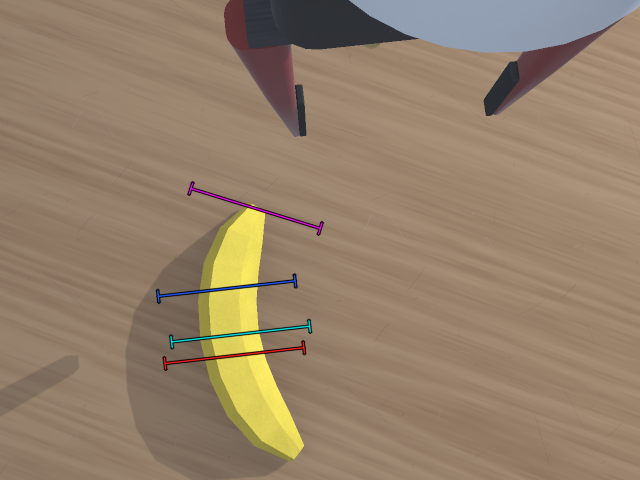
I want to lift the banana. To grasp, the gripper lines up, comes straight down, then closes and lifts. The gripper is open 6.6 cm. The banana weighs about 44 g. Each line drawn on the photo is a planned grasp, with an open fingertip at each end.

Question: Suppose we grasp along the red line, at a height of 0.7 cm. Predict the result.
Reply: It's held firmly, and lifts cleanly.
